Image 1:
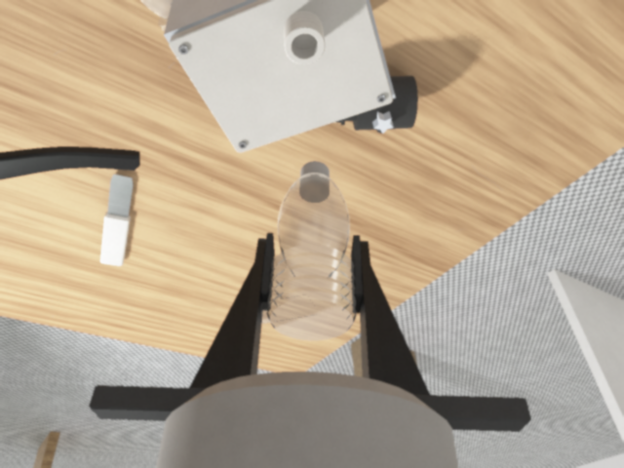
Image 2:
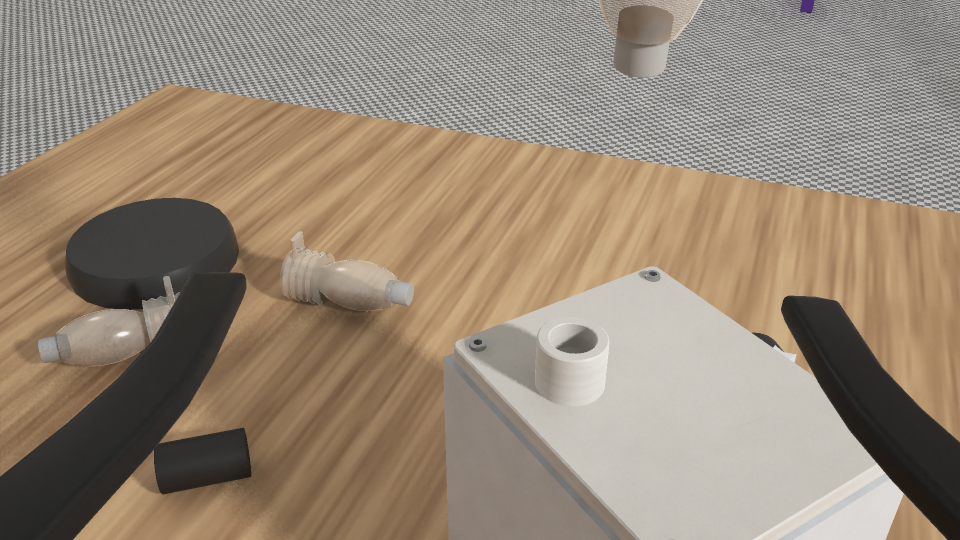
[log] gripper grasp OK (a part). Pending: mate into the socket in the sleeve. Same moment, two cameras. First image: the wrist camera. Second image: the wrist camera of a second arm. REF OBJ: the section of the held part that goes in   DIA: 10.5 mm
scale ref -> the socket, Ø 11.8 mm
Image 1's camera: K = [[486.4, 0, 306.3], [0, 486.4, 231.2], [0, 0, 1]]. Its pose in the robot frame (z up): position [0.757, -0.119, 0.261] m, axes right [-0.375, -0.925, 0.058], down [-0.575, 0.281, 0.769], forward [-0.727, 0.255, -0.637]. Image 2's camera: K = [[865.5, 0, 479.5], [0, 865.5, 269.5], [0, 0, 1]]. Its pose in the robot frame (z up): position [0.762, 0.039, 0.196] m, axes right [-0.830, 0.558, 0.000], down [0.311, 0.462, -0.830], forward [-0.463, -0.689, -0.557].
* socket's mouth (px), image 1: [304, 46]
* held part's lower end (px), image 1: [315, 171]
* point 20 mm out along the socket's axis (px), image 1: [307, 72]
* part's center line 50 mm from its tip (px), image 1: [312, 288]
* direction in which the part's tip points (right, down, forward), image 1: [0.03, -0.77, 0.64]
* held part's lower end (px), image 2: [639, 66]
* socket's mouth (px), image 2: [573, 337]
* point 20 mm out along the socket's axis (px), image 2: [578, 270]
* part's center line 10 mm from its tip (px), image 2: [645, 19]
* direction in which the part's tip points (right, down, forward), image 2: [-0.02, 0.78, 0.63]
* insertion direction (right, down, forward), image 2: [0.00, 0.83, 0.56]
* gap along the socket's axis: 68.5 mm
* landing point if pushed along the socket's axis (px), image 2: [610, 333]
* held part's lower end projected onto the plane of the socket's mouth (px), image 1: [304, 66]
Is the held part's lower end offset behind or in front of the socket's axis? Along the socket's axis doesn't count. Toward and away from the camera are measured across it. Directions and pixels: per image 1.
behind
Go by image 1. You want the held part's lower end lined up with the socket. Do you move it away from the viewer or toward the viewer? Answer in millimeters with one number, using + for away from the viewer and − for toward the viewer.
-9.6
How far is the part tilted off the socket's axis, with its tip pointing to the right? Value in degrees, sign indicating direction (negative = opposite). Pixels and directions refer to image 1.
+5
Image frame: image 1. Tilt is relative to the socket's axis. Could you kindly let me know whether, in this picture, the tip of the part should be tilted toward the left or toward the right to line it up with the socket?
The tip should be tilted toward the left.
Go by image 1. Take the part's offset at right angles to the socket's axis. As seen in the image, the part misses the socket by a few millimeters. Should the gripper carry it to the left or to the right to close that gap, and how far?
To the right, 1.1 mm
